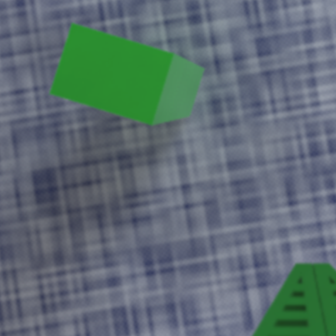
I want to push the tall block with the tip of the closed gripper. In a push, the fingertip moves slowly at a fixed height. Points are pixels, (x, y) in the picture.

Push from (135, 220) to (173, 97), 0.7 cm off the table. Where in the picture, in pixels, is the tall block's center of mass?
(142, 78)

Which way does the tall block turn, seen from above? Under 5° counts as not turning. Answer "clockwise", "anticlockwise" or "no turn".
anticlockwise
